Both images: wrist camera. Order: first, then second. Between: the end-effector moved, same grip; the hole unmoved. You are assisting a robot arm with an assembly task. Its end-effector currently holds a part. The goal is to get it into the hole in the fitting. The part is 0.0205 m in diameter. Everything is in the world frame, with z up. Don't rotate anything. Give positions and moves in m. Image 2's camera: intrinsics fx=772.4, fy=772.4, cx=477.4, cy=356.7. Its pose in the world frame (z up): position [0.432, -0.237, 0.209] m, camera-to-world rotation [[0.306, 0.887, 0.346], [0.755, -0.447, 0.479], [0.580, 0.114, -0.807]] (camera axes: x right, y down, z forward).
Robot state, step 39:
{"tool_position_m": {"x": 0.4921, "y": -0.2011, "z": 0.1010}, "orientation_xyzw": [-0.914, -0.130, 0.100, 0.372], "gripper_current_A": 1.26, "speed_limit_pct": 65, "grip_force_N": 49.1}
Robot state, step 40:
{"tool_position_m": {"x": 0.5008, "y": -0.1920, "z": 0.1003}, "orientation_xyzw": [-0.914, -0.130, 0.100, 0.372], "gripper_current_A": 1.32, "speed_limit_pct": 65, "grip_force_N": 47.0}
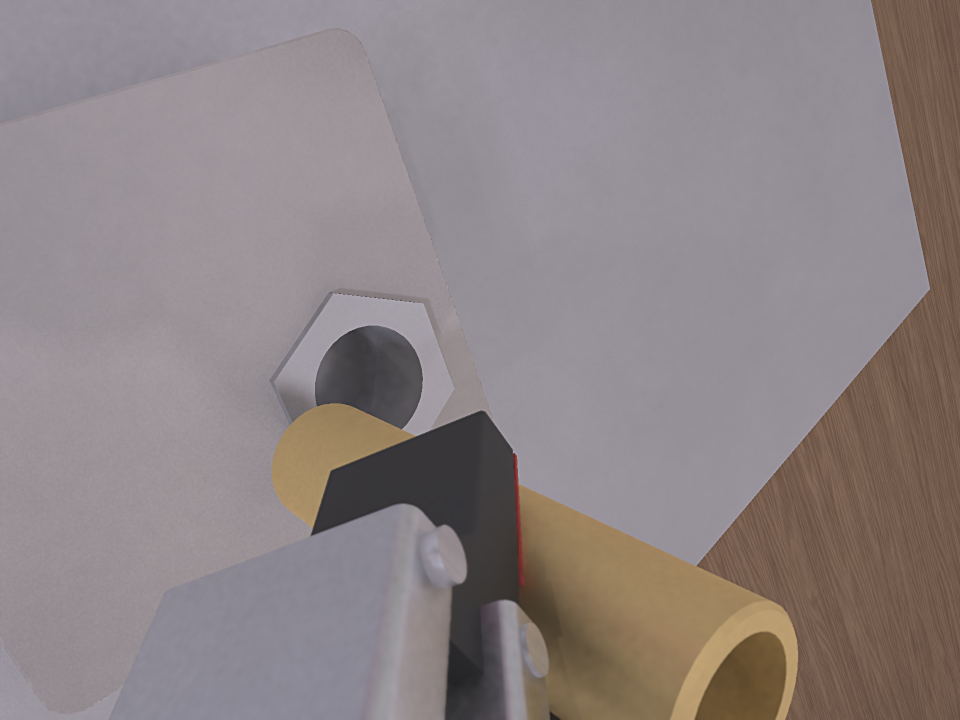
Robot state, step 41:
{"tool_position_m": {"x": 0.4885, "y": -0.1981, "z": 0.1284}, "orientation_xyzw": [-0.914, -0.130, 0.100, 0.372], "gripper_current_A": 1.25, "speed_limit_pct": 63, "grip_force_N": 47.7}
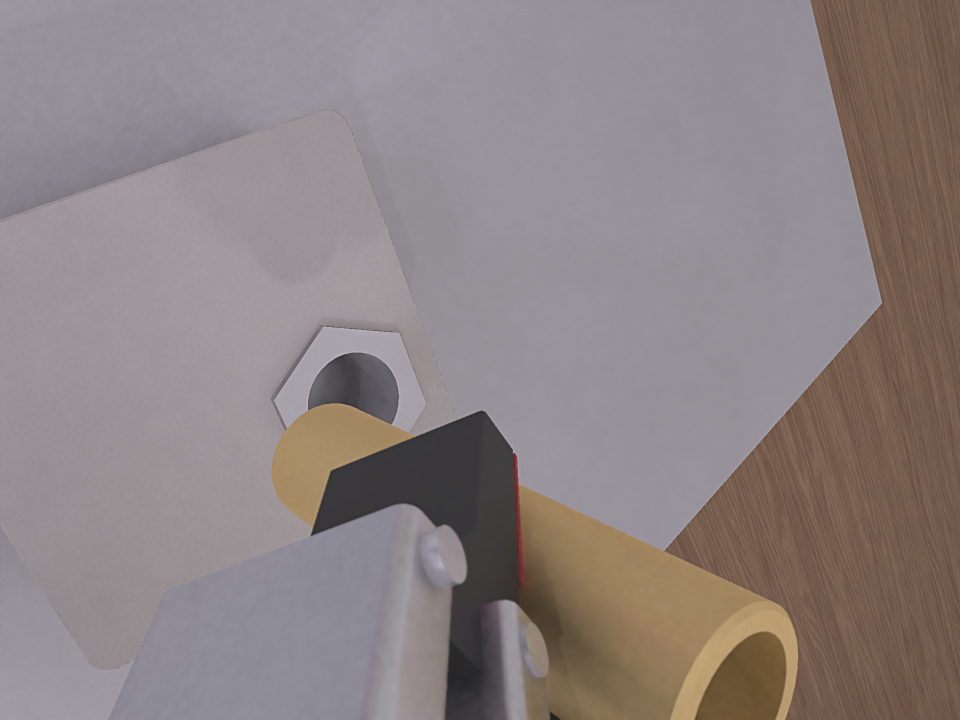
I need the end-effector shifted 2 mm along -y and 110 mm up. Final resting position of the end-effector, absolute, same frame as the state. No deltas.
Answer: {"x": 0.4885, "y": -0.2001, "z": 0.2384}
